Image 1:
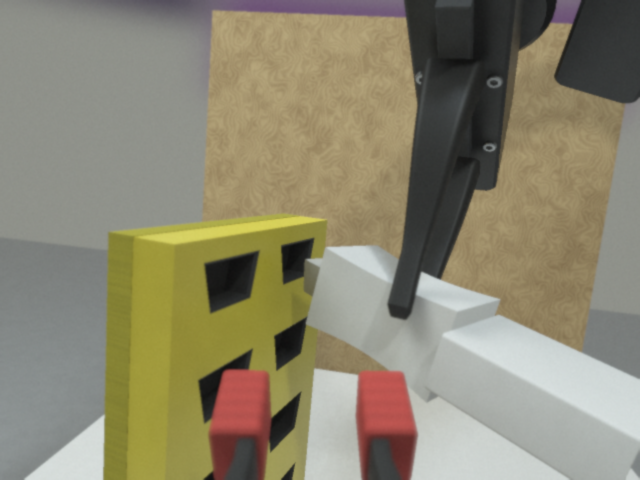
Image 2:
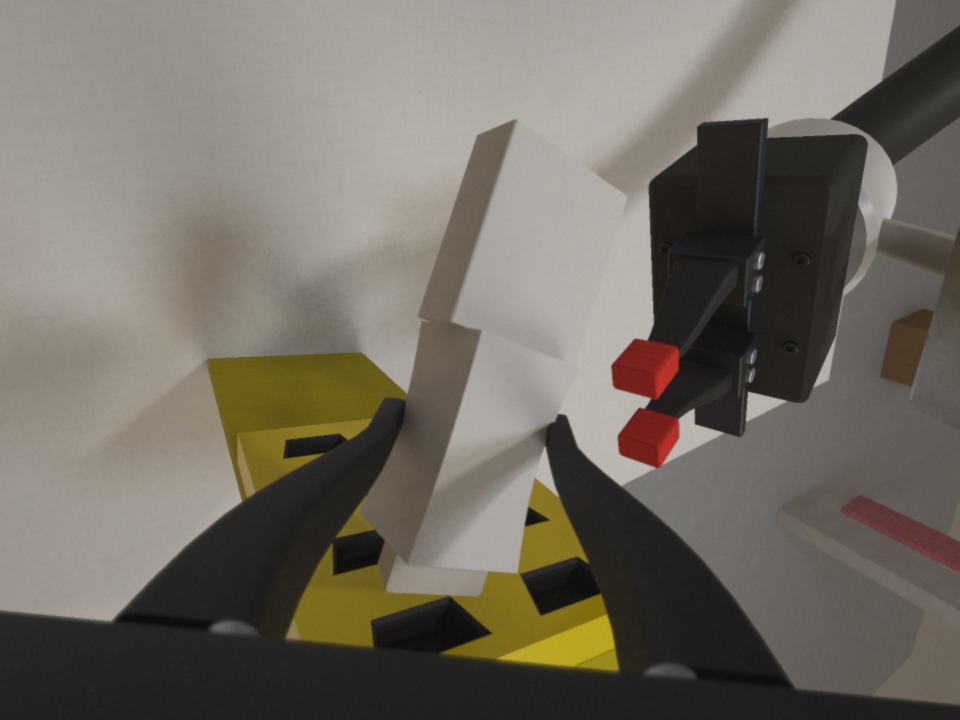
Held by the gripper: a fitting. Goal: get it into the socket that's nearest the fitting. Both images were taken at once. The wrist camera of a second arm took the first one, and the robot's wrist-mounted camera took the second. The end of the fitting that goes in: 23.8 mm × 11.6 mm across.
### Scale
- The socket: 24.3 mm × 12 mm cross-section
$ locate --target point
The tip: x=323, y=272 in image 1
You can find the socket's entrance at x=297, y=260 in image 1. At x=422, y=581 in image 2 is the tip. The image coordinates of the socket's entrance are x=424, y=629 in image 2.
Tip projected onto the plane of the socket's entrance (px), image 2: x=418, y=620
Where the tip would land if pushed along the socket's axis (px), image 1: x=297, y=268
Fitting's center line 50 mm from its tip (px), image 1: x=451, y=340
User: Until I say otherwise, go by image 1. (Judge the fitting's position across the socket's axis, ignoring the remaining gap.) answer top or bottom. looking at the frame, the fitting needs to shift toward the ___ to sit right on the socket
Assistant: top
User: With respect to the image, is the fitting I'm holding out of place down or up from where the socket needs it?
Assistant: down
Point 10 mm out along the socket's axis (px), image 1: x=323, y=264
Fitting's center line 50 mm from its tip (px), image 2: x=492, y=362
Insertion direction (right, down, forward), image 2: [-0.12, 0.96, 0.27]
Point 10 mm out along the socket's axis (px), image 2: x=428, y=591
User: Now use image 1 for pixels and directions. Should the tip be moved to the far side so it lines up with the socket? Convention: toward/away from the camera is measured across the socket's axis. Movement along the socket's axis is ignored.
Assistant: No
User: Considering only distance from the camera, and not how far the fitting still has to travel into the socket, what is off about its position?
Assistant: It is too far from the camera
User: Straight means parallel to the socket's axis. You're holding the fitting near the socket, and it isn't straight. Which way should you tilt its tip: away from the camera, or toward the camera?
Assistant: toward
